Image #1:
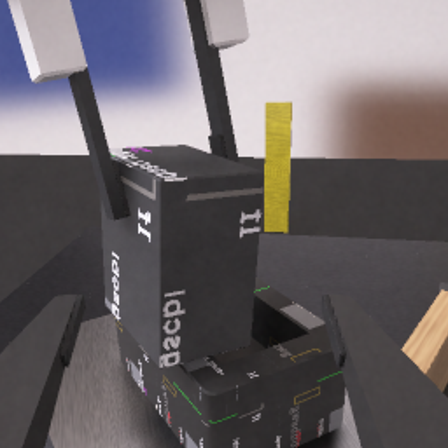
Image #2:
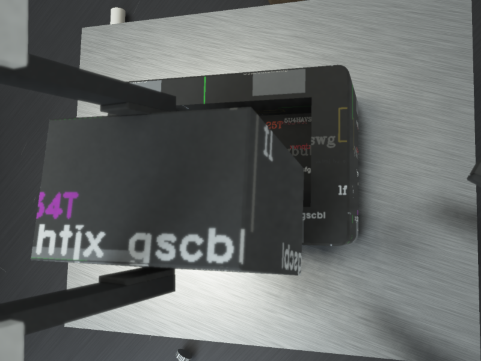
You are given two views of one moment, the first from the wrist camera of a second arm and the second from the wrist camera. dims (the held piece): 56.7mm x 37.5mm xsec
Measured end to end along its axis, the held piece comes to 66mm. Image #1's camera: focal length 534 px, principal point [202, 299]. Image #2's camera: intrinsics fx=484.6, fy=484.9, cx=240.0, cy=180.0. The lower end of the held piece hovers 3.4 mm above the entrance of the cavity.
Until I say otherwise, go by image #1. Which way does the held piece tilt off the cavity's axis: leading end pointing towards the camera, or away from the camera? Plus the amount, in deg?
3° towards
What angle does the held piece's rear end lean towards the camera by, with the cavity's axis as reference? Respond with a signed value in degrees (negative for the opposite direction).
-3
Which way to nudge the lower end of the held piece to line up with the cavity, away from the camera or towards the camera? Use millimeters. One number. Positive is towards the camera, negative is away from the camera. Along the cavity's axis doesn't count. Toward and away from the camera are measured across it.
-11
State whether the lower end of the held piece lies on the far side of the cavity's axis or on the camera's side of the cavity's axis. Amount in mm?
11 mm to the camera's side
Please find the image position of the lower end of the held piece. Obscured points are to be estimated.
[173, 325]
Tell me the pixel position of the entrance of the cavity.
[227, 315]
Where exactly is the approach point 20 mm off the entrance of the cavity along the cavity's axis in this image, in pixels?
[226, 273]
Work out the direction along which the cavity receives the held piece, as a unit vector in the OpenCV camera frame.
[0.04, 0.88, 0.47]
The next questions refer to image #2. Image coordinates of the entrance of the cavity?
[233, 153]
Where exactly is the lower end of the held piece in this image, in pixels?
[227, 220]
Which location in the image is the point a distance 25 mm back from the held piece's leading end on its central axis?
[200, 210]
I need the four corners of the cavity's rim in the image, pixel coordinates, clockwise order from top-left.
[164, 106], [311, 97], [310, 206], [160, 205]
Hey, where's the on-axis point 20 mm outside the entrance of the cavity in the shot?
[214, 144]
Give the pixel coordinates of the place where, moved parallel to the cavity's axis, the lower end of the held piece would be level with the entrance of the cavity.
[230, 220]
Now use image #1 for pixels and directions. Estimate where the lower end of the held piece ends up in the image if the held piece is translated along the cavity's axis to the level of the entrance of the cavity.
[173, 332]
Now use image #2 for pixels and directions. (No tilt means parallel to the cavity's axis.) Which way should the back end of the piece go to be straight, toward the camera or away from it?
Toward the camera, by 2°.
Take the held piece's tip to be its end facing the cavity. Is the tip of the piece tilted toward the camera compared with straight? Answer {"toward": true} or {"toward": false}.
{"toward": true}
